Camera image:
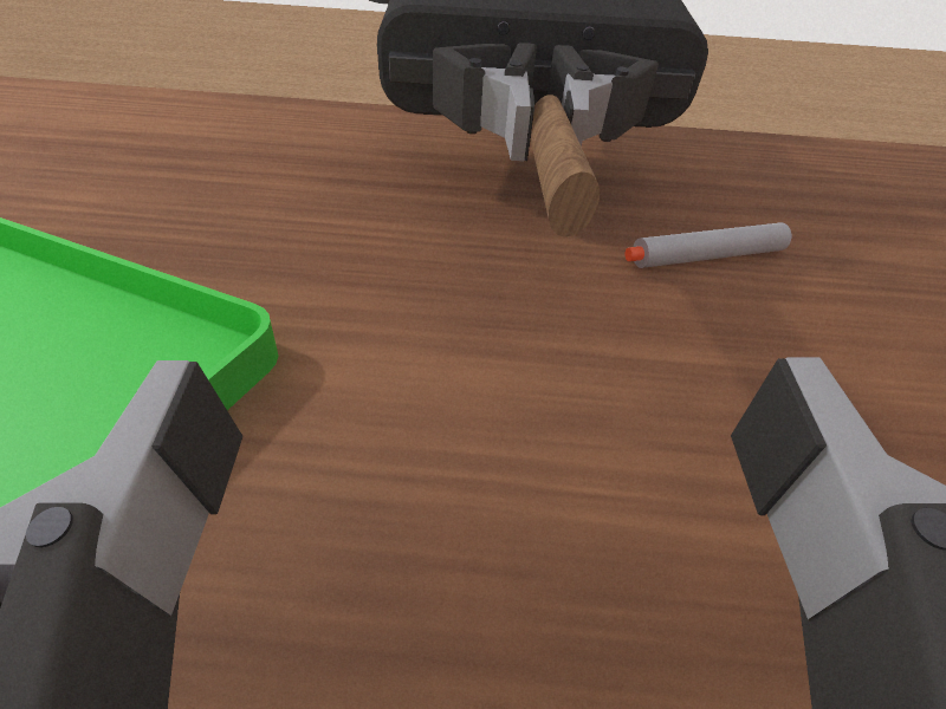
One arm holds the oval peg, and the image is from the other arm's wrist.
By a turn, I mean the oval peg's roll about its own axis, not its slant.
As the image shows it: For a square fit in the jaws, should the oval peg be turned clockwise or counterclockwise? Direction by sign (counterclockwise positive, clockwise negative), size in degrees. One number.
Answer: 13

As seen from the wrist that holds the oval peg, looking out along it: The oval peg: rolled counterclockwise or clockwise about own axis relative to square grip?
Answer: counterclockwise

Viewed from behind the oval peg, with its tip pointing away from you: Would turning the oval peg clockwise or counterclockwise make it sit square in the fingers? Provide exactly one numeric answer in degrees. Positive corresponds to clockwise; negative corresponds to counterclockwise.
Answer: 13

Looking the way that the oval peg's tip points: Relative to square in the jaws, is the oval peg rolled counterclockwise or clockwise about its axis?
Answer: counterclockwise
